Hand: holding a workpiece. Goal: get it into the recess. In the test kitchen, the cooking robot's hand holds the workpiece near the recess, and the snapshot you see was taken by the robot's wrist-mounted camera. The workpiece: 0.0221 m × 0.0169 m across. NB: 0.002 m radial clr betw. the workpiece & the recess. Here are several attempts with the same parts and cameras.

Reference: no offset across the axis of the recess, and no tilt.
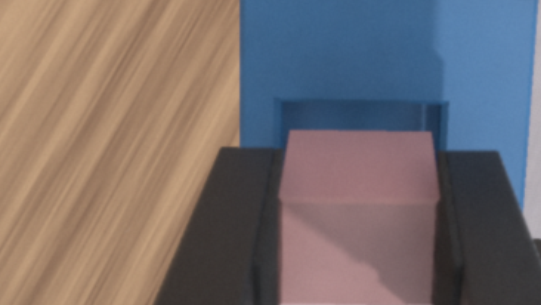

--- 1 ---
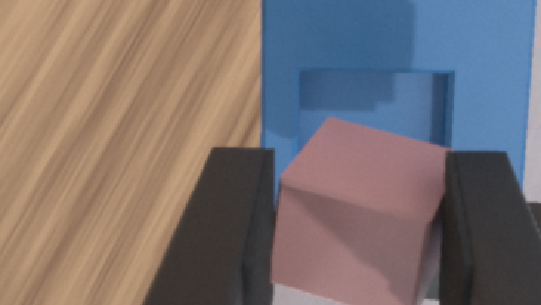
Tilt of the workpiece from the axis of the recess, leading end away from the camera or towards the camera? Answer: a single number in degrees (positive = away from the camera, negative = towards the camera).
1
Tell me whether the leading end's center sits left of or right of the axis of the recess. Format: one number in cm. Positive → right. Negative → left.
0.23
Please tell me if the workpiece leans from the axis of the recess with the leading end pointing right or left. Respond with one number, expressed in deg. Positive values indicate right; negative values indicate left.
17

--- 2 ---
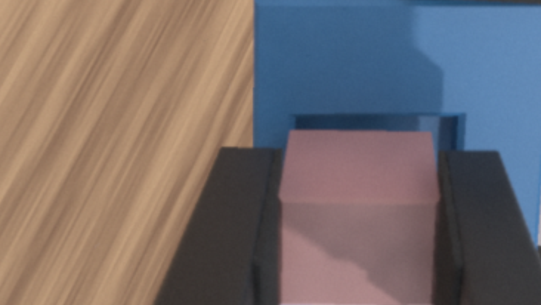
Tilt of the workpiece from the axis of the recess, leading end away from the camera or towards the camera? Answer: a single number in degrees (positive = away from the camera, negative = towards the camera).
1
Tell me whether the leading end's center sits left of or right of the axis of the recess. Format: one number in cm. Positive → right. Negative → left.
-0.26
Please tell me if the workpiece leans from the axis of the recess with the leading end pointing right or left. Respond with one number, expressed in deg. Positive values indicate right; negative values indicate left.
4

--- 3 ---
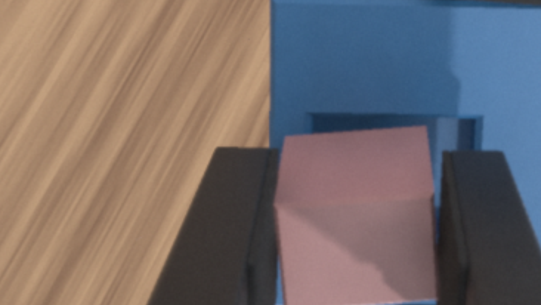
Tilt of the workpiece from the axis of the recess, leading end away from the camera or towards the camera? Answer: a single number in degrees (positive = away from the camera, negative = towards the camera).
0
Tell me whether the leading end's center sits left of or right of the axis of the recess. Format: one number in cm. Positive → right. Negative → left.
-0.52
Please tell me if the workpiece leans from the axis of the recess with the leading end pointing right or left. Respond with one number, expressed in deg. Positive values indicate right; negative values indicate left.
0

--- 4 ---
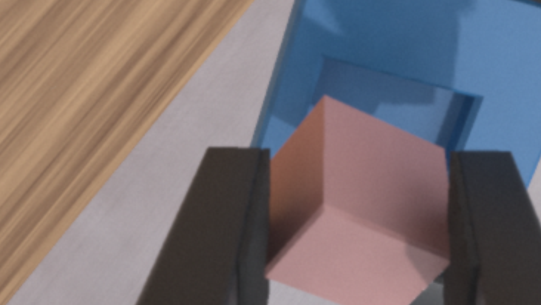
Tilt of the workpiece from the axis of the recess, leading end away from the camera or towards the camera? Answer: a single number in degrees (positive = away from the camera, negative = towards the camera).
-13
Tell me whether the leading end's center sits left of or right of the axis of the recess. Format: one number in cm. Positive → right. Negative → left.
-0.44
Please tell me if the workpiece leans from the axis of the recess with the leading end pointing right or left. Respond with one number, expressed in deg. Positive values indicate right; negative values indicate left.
-1

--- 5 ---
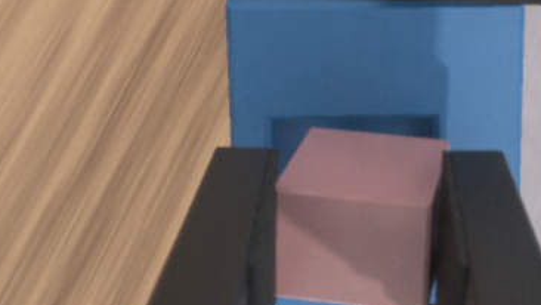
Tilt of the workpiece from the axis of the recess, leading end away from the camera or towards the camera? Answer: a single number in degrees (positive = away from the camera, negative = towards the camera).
1
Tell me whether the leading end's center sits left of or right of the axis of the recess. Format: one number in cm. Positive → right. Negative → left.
0.43
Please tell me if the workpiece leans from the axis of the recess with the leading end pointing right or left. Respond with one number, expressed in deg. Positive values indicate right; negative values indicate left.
11

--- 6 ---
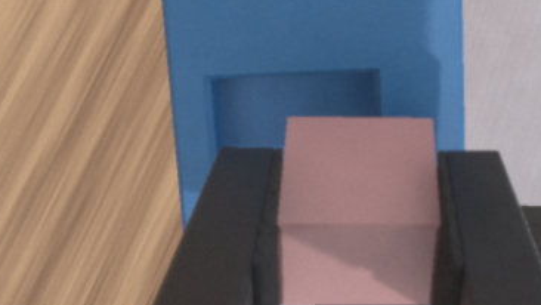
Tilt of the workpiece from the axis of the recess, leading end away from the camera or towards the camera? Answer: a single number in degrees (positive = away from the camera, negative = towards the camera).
-18
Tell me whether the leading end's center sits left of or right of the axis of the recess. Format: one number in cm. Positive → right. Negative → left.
1.04
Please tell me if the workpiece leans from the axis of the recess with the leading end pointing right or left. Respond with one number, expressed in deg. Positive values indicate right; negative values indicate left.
-2

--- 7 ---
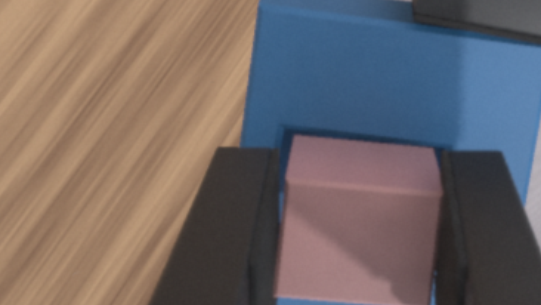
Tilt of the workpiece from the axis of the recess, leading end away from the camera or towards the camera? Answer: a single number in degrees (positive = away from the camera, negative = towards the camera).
5
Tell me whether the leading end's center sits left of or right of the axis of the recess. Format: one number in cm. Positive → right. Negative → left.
0.04
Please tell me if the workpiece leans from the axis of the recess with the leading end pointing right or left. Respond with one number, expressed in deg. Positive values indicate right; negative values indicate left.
0
